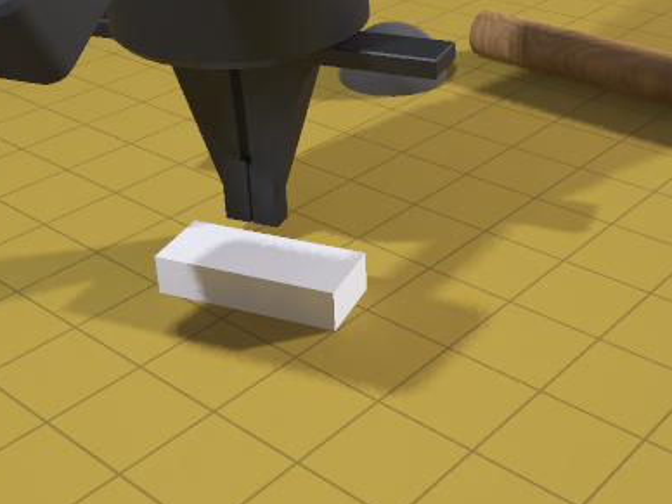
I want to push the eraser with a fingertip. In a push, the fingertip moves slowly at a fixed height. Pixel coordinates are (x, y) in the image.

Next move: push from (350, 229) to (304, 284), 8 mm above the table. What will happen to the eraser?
It slides, and turns clockwise by about 30° (seen from above).
